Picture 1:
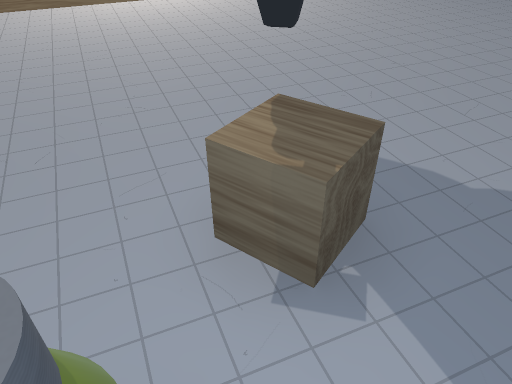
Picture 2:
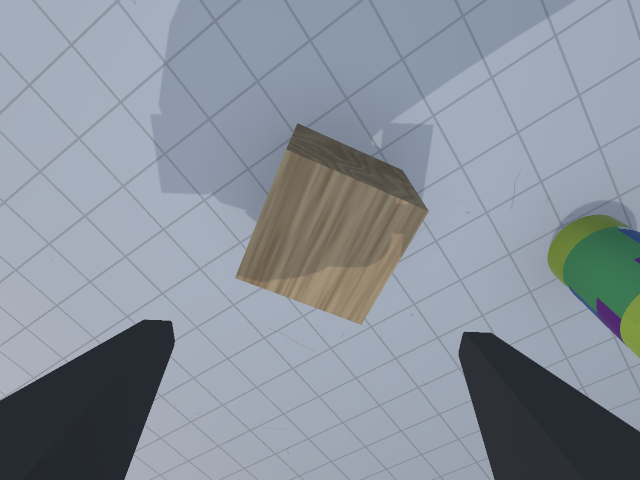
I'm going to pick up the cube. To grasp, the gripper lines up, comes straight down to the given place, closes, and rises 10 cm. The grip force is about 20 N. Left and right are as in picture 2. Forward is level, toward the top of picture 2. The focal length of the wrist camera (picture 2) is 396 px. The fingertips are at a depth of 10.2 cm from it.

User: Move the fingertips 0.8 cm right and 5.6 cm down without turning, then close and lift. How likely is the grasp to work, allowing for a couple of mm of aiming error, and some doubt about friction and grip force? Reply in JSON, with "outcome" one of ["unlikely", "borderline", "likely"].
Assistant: {"outcome": "borderline"}

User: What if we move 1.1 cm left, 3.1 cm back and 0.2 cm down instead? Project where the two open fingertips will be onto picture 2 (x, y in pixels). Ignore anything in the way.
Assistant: (156, 413) and (406, 422)

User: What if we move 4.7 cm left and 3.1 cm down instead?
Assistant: (66, 269) and (289, 277)

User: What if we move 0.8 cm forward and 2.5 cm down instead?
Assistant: (197, 258) and (440, 267)

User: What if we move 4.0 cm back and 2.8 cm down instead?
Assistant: (217, 372) and (420, 380)

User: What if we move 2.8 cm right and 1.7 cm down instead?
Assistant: (288, 295) and (538, 304)

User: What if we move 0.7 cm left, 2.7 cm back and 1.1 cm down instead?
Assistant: (179, 377) and (415, 386)

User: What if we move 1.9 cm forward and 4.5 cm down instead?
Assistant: (211, 201) and (429, 209)
